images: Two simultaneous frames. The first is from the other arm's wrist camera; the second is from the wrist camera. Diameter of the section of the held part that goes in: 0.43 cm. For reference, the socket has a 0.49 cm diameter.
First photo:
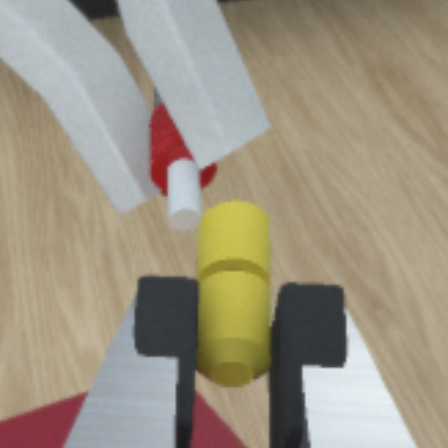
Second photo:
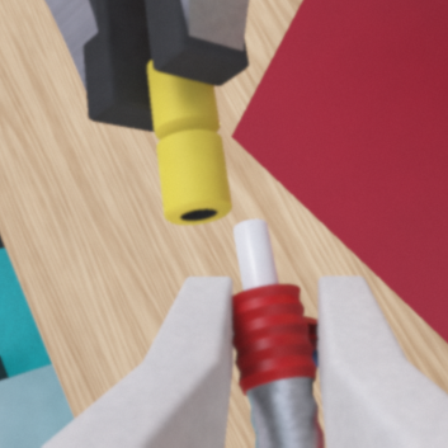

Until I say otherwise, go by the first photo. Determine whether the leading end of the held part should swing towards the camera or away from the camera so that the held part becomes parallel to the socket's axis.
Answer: Towards

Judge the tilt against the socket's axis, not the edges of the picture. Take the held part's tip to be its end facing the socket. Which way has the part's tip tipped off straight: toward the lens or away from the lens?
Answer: Away from the lens, by 2°.

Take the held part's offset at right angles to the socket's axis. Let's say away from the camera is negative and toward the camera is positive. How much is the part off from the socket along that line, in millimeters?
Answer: -3 mm

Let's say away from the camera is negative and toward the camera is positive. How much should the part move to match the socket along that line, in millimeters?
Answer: +3 mm

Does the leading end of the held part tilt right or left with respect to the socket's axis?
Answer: Right
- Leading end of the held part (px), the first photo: (184, 219)
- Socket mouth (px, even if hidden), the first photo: (234, 224)
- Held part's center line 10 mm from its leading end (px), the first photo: (182, 165)
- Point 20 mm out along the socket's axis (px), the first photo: (235, 120)
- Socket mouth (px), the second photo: (198, 215)
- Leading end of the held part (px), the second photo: (250, 225)
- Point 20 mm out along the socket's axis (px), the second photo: (220, 377)
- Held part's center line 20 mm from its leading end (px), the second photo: (280, 392)
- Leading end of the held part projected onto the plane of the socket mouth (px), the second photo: (246, 200)
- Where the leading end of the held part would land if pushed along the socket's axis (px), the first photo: (184, 237)
